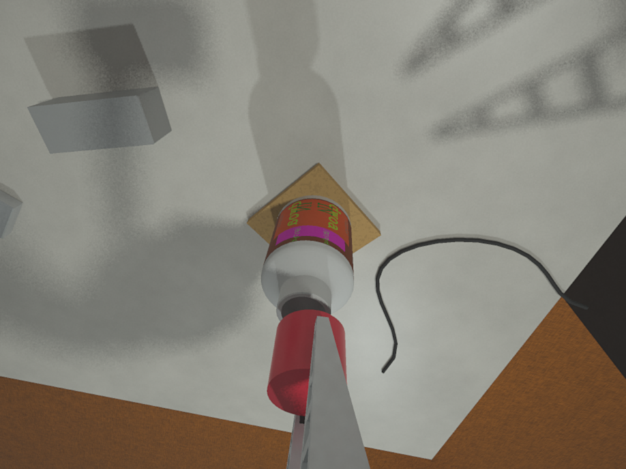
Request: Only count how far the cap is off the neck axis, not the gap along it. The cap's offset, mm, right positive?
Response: 4 mm
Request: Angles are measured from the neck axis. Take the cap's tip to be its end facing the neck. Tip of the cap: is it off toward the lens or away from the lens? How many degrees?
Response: Toward the lens, 2°
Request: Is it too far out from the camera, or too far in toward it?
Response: Too far out from the camera, 2 mm.
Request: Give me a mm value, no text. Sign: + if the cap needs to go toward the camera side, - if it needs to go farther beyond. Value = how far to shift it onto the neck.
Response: 2
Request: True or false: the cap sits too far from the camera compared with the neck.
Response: True
